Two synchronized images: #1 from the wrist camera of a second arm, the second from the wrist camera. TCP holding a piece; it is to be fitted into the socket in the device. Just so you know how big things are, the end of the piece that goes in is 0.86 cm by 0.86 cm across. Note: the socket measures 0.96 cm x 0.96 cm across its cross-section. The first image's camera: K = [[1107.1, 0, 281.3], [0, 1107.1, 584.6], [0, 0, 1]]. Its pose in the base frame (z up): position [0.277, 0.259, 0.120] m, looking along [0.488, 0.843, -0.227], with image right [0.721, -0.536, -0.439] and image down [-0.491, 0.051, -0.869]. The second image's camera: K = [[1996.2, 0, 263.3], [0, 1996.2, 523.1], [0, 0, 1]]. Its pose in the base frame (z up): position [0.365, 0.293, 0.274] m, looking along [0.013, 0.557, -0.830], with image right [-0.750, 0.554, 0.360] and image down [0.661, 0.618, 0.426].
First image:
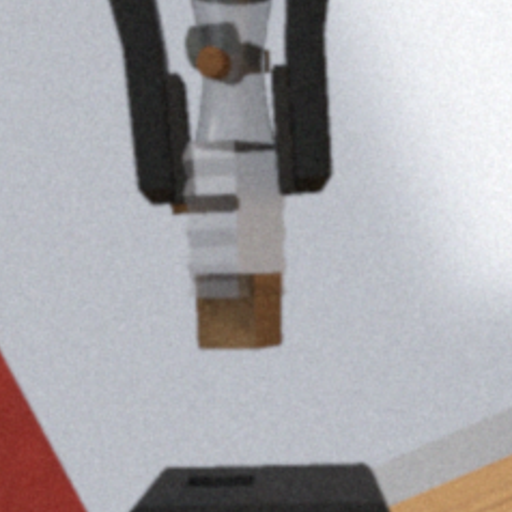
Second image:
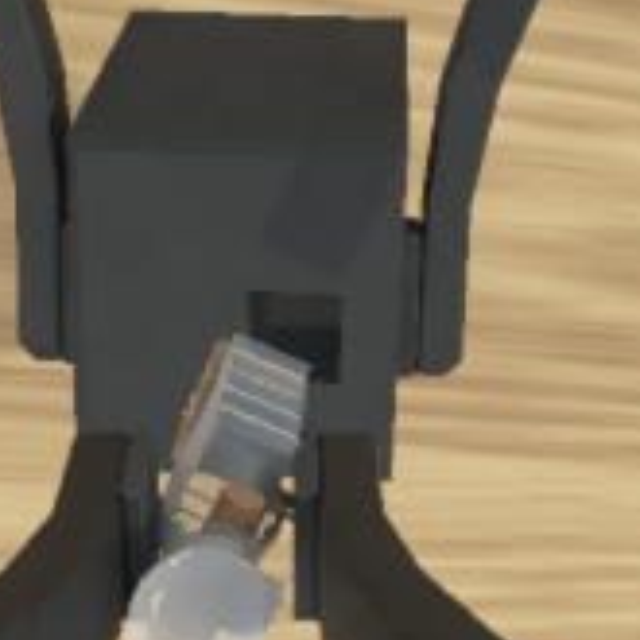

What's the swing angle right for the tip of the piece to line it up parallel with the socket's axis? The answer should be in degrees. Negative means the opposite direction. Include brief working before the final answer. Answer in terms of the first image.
Tip at [240, 347]
30 mm back along its center line: [234, 106]
If it were straight, that would be at [232, 107]
The difference has a component of 1.6 px right
At about 7.85 px/mm, that's 1.6 / 7.85 = 0.2 mm
Its tail end leans asin(0.2 / 30) = 0° that way
=> 0
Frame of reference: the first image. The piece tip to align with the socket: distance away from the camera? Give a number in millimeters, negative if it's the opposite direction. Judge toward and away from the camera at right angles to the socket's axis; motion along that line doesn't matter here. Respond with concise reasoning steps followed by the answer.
The first image: tip at [240, 347], socket at [219, 481]
The second image: tip at [244, 395], socket at [293, 337]
Let g be the gap along the axis, d the offset away from the first image's camera, and s the offset to the right in the first image
s ≈ 3.5 mm
In the first image it looks 17.9 mm out along the axis: 0.99 g + 0.16 d = 17.9
In the second image it looks 5.8 mm out along the axis: 0.38 g + 0.92 d + 0.15 s = 5.8
Solving: g = 18.4 mm, d = -1.9 mm
=> 1.9
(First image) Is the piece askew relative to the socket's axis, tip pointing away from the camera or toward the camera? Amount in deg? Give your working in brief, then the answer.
Tip at [240, 347]
30 mm back along its center line: [234, 106]
If it were straight, that would be at [232, 107]
The difference has a component of 0.9 px toward the camera
At about 1.33 px/mm, that's 0.9 / 1.33 = 0.7 mm
Its tail end leans asin(0.7 / 30) = 1° that way, so its tip points away from the camera
=> away, 1°
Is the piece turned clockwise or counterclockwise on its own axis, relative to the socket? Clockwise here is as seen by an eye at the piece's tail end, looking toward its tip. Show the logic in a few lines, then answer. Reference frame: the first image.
Across its tip, its midline runs from [213, 347] to [268, 347]
Matched to the socket, that would run from [210, 347] to [270, 346]
So it's rolled about 23° clockwise
=> clockwise
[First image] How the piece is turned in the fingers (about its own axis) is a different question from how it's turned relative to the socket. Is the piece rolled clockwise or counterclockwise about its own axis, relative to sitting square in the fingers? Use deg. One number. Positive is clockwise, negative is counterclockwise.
24
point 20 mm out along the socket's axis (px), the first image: [214, 335]
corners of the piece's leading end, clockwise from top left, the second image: [220, 339], [302, 375], [266, 449], [186, 414]
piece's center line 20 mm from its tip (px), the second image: [225, 487]
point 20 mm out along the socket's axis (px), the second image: [282, 420]
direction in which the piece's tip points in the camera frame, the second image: [0.07, -0.44, 0.90]
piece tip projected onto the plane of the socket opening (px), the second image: [257, 321]
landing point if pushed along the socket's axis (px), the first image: [245, 482]
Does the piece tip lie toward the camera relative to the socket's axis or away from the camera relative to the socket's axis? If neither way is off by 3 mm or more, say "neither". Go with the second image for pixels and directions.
neither
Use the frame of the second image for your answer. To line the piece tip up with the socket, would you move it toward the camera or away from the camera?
away
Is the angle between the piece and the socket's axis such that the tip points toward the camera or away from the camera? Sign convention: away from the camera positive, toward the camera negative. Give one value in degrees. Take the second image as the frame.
1
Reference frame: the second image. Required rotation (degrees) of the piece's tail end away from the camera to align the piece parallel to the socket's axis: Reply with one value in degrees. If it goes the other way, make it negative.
1
